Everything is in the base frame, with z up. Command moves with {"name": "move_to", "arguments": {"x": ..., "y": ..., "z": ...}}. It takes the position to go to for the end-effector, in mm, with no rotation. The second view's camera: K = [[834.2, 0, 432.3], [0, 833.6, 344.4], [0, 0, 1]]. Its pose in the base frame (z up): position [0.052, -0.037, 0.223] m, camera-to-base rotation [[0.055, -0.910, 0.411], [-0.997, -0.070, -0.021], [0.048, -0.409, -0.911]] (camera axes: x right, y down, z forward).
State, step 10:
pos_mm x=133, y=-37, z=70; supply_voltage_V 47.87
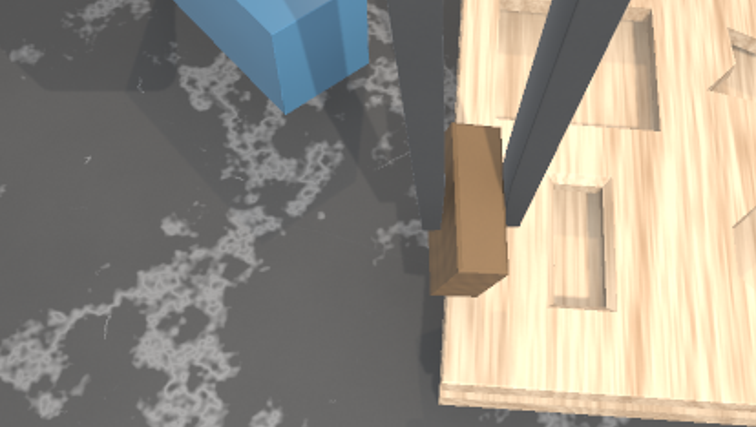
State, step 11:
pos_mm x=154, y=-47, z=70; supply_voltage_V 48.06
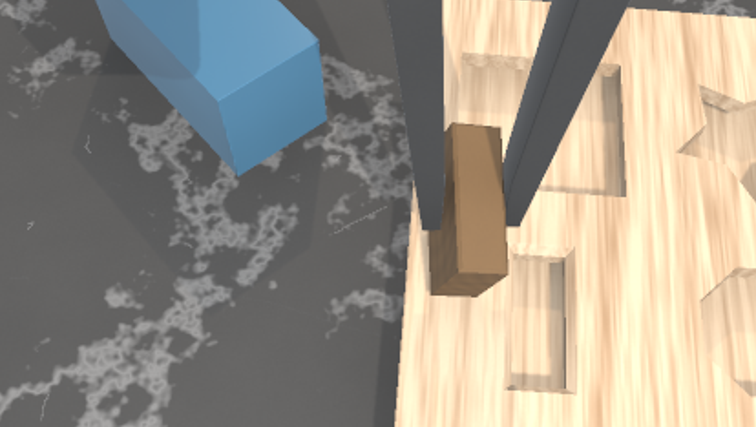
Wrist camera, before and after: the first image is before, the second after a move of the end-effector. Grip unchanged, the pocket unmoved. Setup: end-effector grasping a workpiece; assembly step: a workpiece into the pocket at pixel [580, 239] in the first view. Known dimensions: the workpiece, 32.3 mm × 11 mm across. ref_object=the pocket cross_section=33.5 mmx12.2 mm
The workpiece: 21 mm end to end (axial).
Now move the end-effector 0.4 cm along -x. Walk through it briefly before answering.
Now at x=154, y=-47, z=70
Move by x=-4, y=0, z=0
x: 154 - 4 = 150
y: -47 + 0 = -47
z: 70 + 0 = 70
So: {"name": "move_to", "arguments": {"x": 150, "y": -47, "z": 70}}
